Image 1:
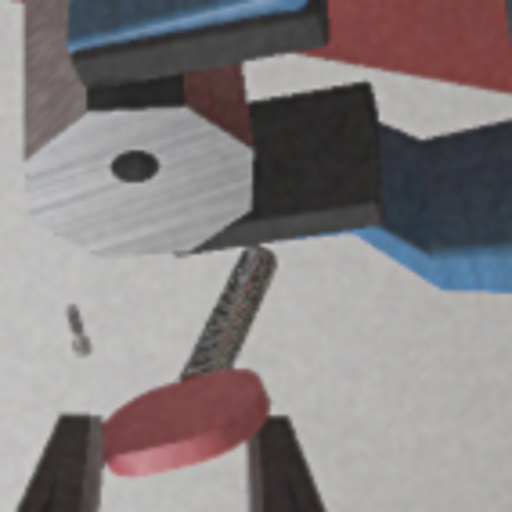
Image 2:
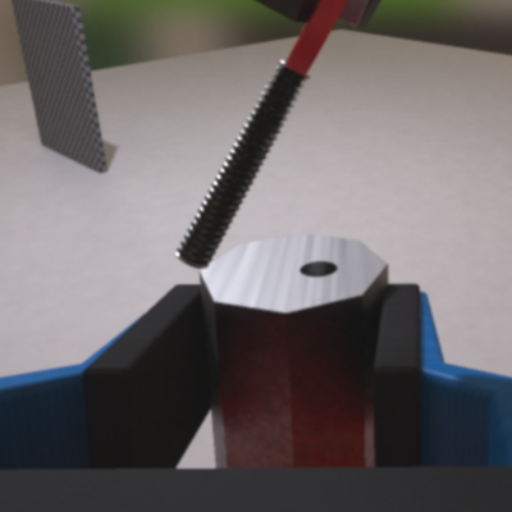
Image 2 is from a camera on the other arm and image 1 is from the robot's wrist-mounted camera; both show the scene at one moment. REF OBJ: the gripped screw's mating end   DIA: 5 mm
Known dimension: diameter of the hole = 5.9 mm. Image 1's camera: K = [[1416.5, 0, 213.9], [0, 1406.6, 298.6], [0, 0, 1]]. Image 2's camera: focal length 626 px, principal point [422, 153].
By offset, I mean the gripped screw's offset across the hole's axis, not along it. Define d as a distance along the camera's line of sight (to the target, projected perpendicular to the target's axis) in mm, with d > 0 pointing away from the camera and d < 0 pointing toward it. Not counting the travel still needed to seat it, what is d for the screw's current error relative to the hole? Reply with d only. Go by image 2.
-6.1
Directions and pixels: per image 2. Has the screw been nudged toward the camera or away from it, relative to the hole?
Toward it
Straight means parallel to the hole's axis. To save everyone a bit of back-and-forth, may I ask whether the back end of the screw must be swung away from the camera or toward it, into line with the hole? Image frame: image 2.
Toward
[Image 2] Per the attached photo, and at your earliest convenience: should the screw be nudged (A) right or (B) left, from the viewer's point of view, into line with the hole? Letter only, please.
A
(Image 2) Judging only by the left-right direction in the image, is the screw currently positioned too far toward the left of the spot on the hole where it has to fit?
Yes
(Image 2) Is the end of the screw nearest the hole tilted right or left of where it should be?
left
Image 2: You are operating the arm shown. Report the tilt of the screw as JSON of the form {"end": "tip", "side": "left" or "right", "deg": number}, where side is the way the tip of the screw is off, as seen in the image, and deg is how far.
{"end": "tip", "side": "left", "deg": 30}
